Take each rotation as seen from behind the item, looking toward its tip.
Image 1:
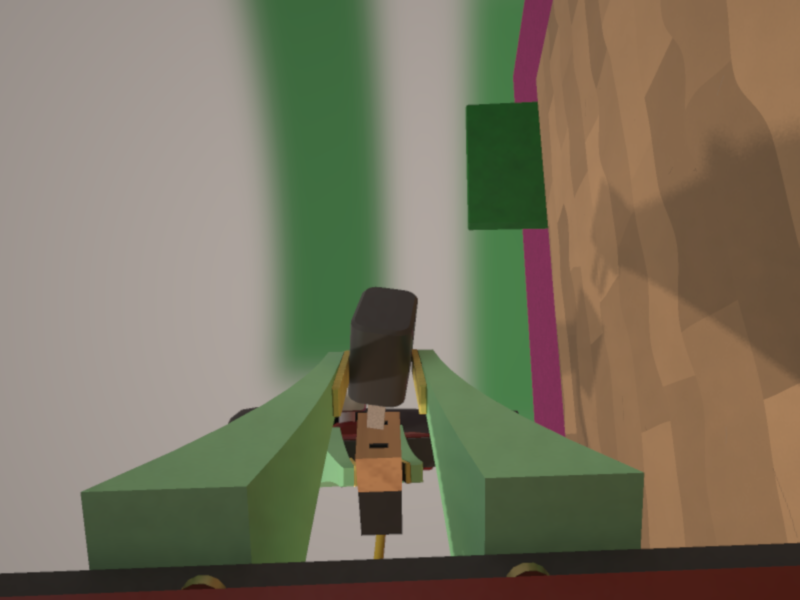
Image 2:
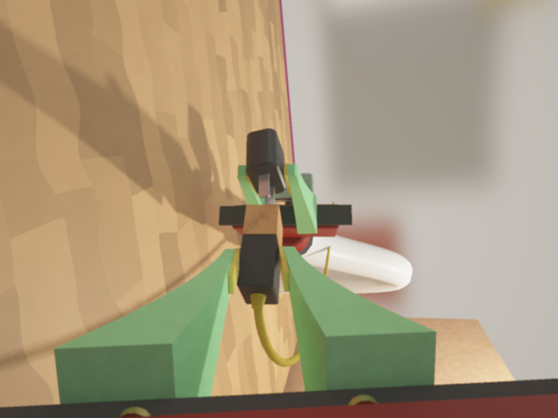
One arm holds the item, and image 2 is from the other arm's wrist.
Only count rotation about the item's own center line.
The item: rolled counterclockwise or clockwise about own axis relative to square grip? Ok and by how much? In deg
Clockwise, 9 deg
